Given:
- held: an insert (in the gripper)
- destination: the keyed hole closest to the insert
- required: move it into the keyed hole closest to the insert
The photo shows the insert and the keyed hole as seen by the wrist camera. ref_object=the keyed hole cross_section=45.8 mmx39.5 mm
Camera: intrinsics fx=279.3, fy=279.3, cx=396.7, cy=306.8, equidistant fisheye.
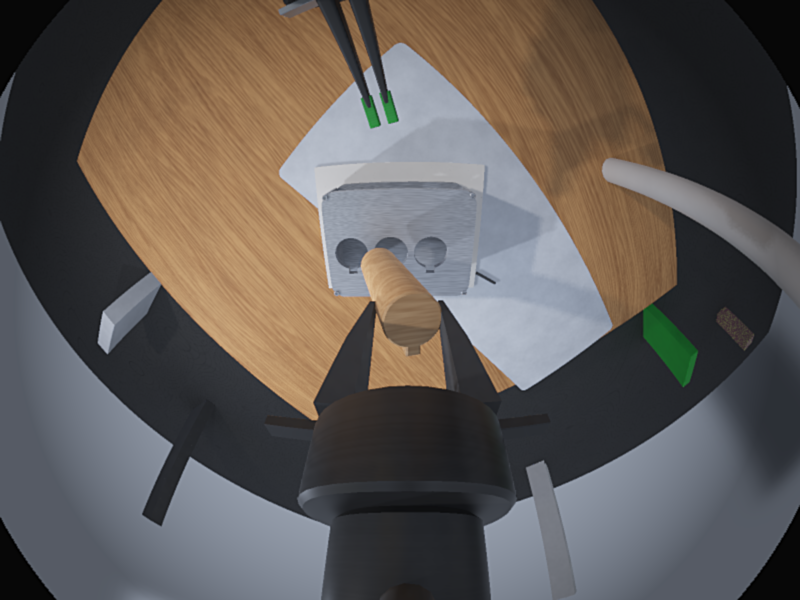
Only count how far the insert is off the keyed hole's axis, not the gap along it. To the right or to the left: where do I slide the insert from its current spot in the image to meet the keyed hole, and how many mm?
To the right, 11.2 mm
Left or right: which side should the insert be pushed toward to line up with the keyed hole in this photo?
right
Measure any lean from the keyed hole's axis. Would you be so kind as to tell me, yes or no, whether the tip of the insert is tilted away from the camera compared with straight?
Yes
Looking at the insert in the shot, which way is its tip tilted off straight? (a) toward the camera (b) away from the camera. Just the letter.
b
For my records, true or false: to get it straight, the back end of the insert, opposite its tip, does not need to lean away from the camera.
False
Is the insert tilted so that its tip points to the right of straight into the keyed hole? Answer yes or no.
no
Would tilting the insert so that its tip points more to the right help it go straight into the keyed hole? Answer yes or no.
yes
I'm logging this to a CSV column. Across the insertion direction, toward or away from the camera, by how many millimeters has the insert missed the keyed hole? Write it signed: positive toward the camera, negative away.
-7.3
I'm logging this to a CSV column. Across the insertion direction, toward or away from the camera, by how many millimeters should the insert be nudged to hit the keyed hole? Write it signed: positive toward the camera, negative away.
7.3
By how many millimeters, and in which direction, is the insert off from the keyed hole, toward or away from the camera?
7.3 mm away from the camera
